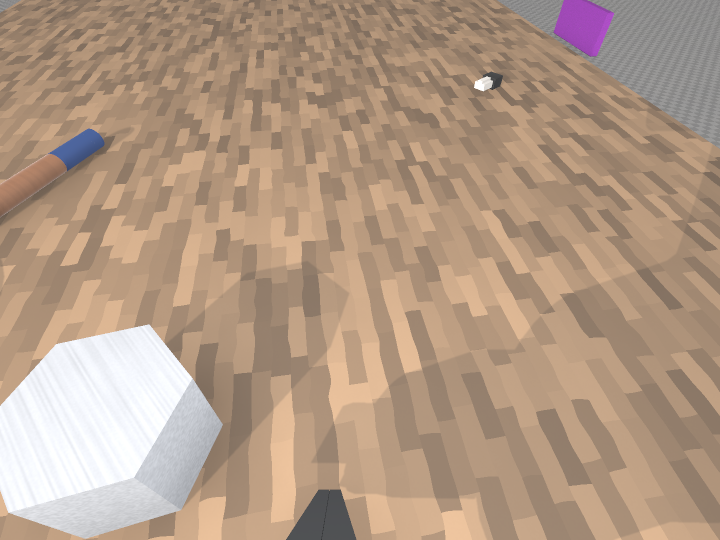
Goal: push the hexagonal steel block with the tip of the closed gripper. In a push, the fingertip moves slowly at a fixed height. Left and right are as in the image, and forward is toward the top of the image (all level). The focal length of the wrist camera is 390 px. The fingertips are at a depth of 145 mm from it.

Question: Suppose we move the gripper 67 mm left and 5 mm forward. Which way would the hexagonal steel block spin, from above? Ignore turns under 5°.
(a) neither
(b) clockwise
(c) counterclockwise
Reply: b

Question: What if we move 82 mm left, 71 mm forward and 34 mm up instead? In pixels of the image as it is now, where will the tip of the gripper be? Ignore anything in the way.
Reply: (144, 290)

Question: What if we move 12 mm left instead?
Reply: (297, 496)

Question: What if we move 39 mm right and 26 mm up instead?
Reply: (445, 475)

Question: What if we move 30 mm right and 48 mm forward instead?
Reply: (400, 378)

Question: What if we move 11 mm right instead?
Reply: (359, 496)
